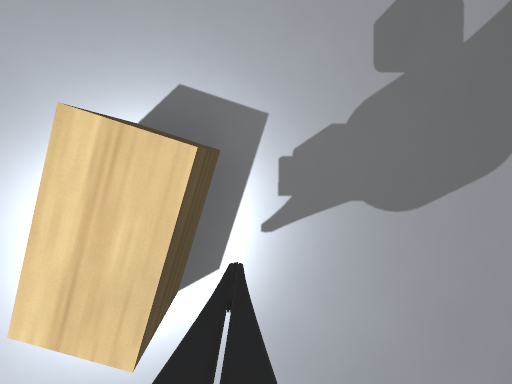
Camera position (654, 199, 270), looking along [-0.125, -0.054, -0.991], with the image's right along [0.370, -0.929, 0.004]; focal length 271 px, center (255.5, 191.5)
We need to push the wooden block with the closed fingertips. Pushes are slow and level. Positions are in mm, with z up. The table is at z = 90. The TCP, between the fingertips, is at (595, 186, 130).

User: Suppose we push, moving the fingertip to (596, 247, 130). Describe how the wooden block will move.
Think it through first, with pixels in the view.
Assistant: The push goes from (236, 266) to (130, 224).
In the view, it goes mostly left.
The center of mass is at (135, 224).
The push's line passes through the center of mass.
Pushing left, through the center of mass, slides it with almost no turn.
Answer: It slides along with almost no turn.

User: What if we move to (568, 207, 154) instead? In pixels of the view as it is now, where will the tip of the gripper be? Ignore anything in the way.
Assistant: (168, 325)

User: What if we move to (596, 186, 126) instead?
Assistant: (238, 261)

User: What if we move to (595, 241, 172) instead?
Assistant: (92, 261)

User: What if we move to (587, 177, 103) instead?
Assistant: (247, 265)

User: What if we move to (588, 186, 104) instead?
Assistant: (235, 259)

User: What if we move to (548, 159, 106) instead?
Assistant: (251, 329)

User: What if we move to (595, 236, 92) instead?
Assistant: (170, 217)
